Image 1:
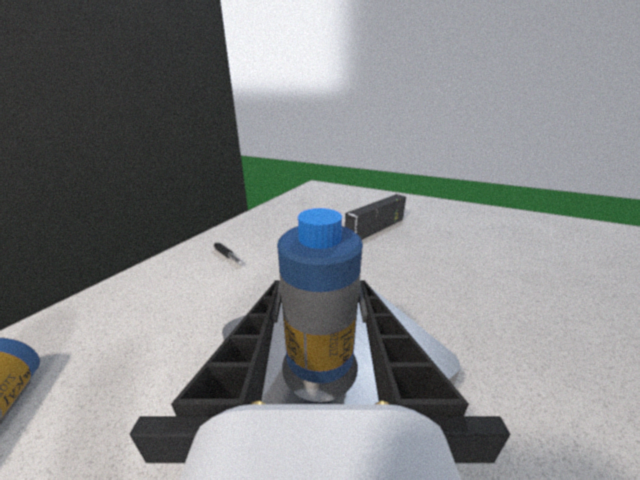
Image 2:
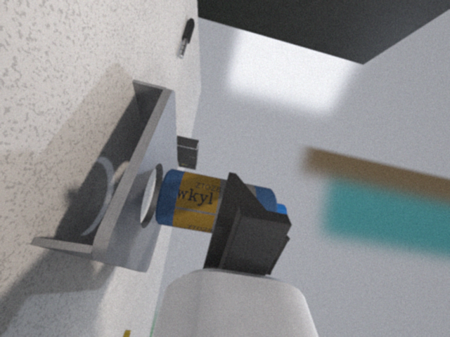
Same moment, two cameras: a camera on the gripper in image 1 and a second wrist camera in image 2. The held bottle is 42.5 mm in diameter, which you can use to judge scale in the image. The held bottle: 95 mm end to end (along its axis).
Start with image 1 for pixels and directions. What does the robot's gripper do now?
It's lined up and straight, so guide it straight in.
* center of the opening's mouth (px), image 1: (320, 364)
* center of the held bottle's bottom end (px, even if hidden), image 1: (319, 354)
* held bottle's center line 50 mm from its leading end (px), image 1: (319, 291)
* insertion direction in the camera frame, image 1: [0.00, 0.89, 0.46]
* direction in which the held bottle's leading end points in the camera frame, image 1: [0.00, 0.89, 0.46]
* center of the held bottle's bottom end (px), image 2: (163, 195)
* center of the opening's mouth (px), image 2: (153, 194)
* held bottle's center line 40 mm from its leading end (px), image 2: (214, 204)
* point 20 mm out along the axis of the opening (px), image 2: (179, 199)
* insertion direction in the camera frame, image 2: [-0.97, -0.20, -0.10]
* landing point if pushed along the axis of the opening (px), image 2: (154, 193)
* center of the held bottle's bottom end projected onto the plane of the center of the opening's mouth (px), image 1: (319, 362)
